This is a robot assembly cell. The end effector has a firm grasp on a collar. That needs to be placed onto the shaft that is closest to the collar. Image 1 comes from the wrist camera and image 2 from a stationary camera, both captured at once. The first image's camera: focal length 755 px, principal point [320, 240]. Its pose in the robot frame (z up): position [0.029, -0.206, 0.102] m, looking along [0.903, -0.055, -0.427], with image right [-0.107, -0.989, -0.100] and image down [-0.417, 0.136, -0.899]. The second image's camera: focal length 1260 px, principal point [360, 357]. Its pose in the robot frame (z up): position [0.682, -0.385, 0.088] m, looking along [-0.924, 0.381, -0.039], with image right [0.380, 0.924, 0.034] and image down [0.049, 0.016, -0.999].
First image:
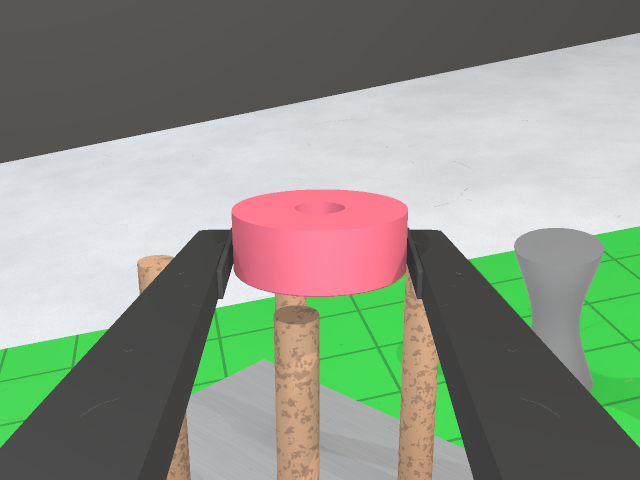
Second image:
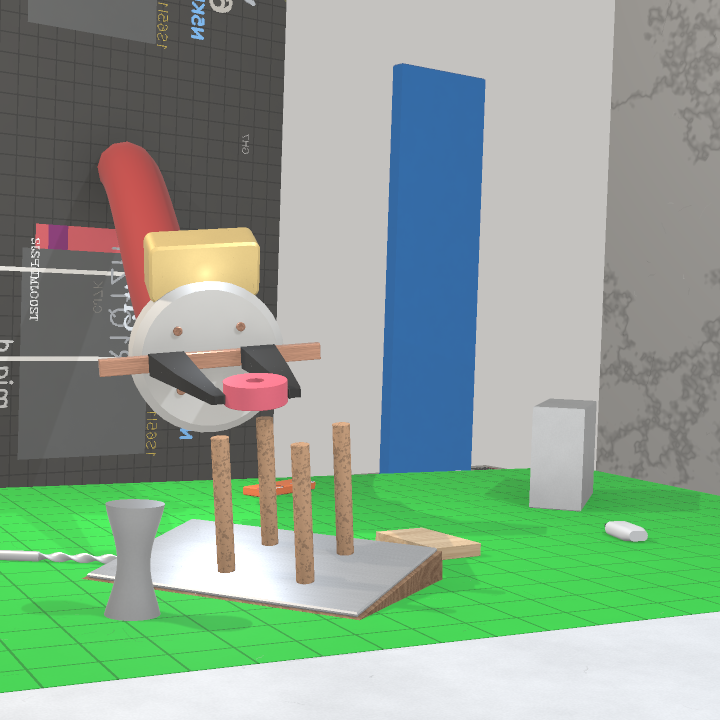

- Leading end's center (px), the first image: [320, 268]
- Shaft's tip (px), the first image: [296, 314]
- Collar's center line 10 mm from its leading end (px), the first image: [319, 210]
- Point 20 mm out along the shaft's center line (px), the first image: [295, 200]
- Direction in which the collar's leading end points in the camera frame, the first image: [0.01, 0.96, 0.27]
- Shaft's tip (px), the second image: [264, 418]
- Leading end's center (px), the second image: [255, 402]
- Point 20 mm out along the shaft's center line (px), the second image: [262, 374]
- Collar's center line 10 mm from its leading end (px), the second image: [255, 381]
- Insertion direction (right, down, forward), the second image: [0.03, 0.98, 0.17]
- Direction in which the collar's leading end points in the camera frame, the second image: [0.01, 0.97, 0.22]
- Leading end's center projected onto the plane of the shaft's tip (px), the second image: [256, 419]
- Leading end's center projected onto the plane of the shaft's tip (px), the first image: [320, 310]
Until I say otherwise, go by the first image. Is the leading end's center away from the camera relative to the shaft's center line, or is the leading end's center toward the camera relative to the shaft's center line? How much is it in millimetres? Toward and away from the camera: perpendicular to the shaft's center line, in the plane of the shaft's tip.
Away, 1.7 mm
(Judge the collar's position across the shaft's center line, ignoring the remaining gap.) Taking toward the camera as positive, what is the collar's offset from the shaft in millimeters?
-1.7 mm
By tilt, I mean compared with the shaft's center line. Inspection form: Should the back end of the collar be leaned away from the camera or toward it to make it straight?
The back end should be leaned 3° toward the camera.
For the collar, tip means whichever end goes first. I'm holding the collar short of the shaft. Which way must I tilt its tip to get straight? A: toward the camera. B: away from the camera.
B
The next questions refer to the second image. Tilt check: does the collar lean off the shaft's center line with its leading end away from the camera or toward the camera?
Away
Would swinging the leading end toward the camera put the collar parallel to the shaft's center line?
Yes
